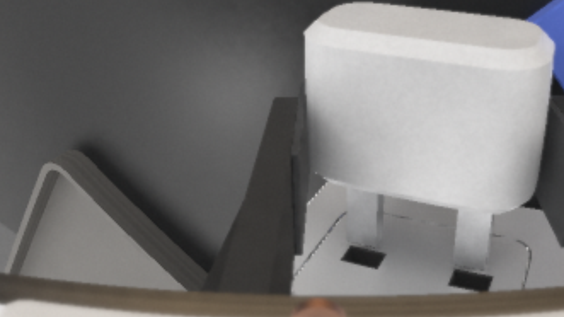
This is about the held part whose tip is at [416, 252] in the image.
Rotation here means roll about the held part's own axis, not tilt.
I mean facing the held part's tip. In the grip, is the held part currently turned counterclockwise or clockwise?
counterclockwise

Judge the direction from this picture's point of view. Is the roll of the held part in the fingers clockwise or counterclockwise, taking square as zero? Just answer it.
clockwise

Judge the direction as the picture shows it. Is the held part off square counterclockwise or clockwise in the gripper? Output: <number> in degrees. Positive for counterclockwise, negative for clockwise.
-23

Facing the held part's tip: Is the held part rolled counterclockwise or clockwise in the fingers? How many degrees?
counterclockwise, 23 degrees

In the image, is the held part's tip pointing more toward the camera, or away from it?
away
